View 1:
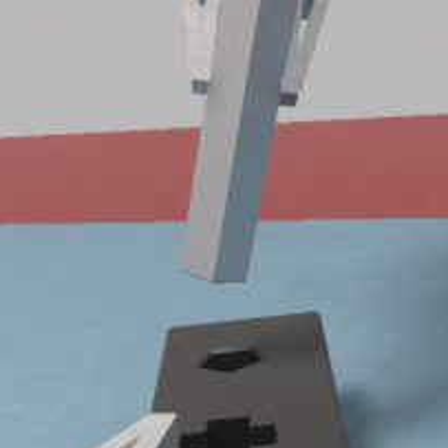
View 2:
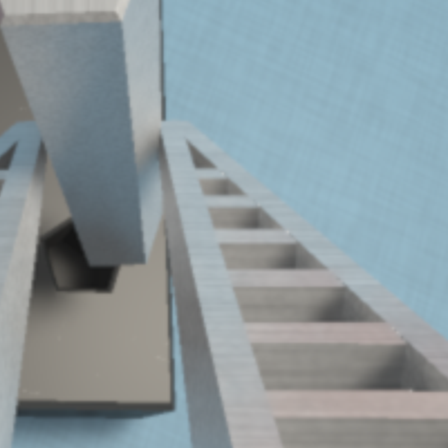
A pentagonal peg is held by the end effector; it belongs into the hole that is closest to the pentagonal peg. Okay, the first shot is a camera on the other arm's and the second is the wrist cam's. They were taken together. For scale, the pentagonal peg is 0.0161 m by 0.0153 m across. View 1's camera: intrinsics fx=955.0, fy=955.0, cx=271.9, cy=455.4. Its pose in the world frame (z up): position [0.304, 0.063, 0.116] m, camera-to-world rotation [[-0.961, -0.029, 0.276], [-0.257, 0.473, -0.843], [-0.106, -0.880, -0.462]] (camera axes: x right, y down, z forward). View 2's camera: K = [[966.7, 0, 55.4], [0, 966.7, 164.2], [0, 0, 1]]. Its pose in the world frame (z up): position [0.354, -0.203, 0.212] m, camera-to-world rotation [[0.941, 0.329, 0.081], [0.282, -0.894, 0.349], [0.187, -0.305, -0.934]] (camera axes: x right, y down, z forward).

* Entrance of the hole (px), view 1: x=230, y=358
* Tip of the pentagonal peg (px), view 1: x=213, y=274
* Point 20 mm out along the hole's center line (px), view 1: x=219, y=282
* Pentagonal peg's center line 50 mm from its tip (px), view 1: x=250, y=54
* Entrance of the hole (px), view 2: x=84, y=253
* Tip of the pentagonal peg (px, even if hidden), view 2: x=117, y=228
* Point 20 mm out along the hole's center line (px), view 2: x=107, y=229
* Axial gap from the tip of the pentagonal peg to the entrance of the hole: 22 mm
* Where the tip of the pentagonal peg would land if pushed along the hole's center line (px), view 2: x=90, y=255
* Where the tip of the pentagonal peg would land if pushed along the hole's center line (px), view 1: x=225, y=358
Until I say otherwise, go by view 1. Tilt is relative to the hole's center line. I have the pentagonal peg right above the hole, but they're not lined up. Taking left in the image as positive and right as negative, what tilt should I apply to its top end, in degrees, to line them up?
17°
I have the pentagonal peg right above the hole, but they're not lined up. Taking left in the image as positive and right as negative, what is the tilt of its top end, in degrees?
-17°
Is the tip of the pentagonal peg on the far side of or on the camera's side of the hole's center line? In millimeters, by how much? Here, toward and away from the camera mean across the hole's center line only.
0 mm
